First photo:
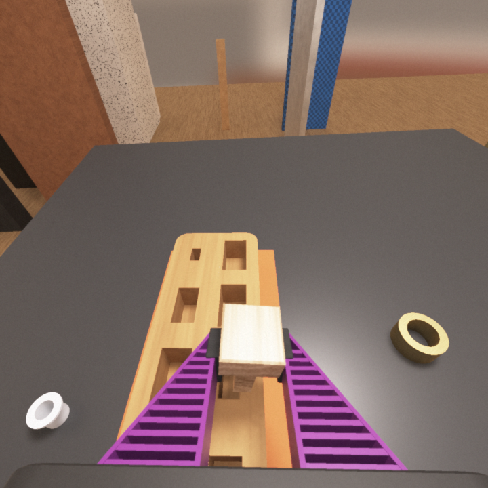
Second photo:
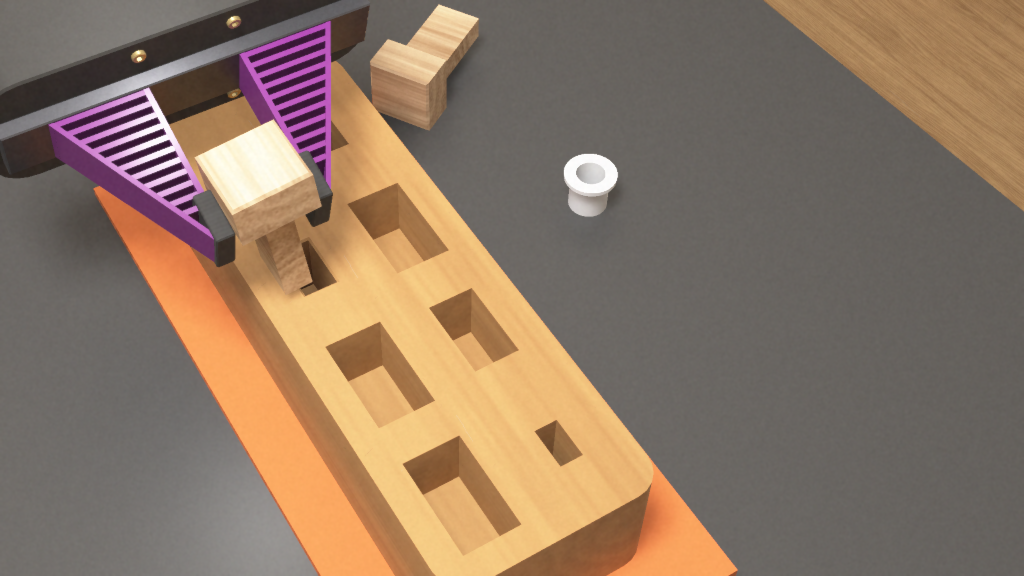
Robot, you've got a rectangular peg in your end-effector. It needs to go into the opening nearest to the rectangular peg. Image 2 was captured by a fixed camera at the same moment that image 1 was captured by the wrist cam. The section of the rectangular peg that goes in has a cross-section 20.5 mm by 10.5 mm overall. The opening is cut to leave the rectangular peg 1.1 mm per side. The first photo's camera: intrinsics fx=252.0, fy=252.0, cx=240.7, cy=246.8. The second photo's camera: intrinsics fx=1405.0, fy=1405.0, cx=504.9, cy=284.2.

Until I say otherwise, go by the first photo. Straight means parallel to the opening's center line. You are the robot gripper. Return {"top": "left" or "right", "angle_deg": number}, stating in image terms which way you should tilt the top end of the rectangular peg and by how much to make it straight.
{"top": "left", "angle_deg": 6}
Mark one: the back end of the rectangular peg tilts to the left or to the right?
right
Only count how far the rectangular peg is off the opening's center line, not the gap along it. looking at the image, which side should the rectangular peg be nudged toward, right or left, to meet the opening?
left
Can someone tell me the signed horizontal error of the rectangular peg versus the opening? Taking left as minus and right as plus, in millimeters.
+8.1 mm
